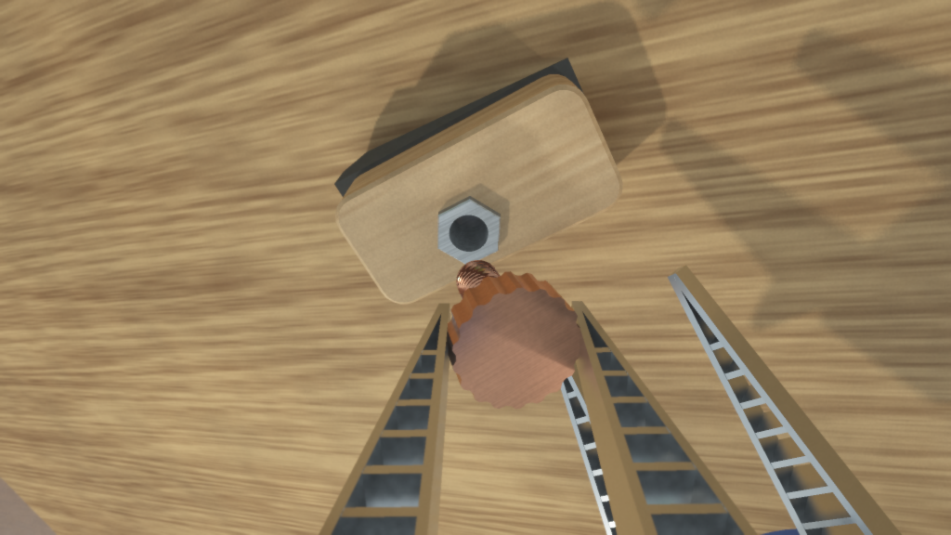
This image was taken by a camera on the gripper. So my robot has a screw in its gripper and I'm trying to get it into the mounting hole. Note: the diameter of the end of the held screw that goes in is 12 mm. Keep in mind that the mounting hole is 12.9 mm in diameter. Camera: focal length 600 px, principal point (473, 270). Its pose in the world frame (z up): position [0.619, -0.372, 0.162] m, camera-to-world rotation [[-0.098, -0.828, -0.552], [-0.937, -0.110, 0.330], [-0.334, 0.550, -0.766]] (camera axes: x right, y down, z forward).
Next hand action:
Tilt the screw's tail end 12° to the left and 5° away from the viewer, pivoting on its leading end. Shift the screw 2.6 mm to the left. Then guide it straight in.
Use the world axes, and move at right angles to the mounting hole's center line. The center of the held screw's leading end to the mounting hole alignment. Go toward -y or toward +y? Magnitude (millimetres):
+y, 2.5 mm
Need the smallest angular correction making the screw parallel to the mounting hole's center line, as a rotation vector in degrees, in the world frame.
[-13, -3, 1]
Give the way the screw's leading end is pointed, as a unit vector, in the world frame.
[-0.20, 0.54, -0.82]
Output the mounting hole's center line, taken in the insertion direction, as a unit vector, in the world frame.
[-0.15, 0.34, -0.93]
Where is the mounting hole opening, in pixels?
(468, 233)
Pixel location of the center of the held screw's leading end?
(476, 279)
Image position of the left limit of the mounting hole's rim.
(449, 233)
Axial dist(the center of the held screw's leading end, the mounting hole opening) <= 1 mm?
no
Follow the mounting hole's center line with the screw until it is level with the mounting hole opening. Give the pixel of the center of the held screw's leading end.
(476, 234)
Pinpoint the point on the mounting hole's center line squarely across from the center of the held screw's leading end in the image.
(466, 278)
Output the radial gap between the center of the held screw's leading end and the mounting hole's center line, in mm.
2.6 mm
